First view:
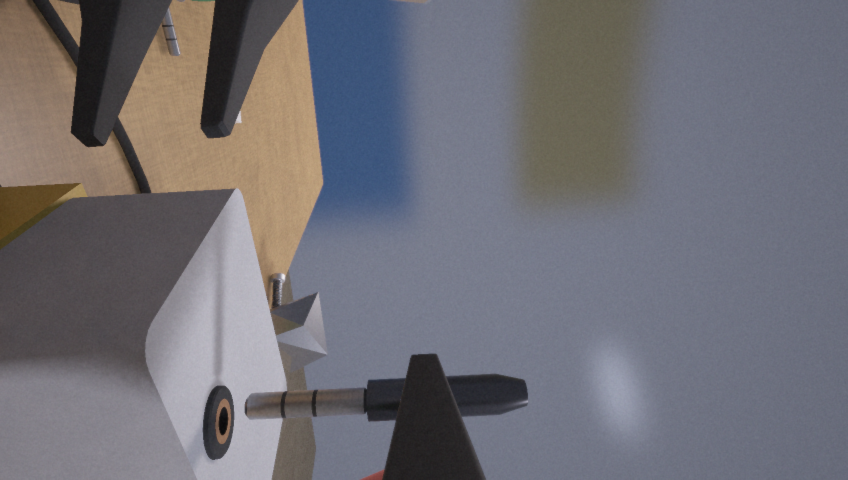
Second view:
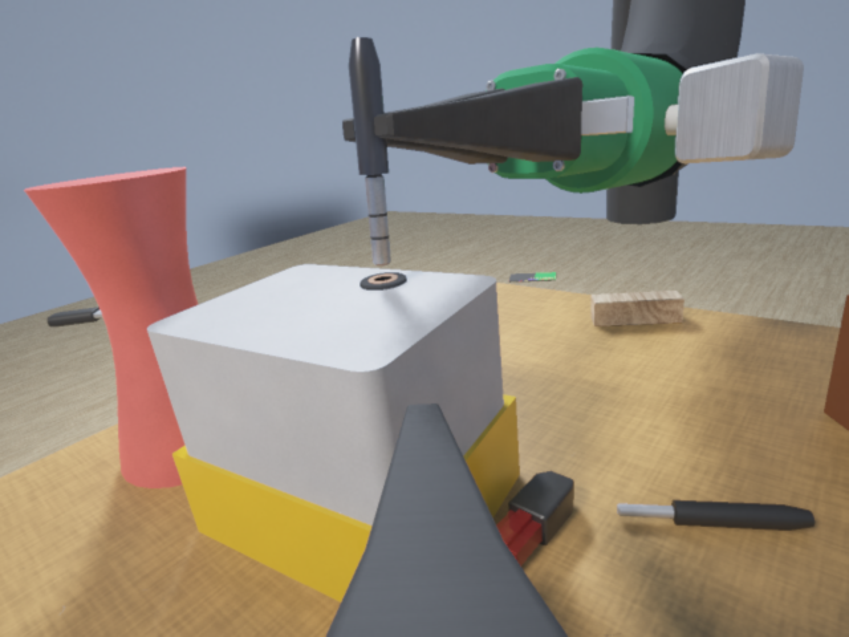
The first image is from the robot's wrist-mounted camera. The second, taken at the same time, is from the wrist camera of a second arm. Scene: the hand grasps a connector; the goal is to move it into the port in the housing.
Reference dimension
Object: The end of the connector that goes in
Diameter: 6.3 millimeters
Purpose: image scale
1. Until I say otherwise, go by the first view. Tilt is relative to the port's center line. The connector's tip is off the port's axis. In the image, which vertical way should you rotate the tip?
Down
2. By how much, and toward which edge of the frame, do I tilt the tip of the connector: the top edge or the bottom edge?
3° toward the bottom edge
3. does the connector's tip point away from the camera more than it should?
yes
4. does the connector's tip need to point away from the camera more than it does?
no
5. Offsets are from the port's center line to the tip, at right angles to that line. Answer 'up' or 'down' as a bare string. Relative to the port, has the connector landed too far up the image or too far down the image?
up
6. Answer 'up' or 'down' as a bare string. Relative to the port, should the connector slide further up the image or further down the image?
down
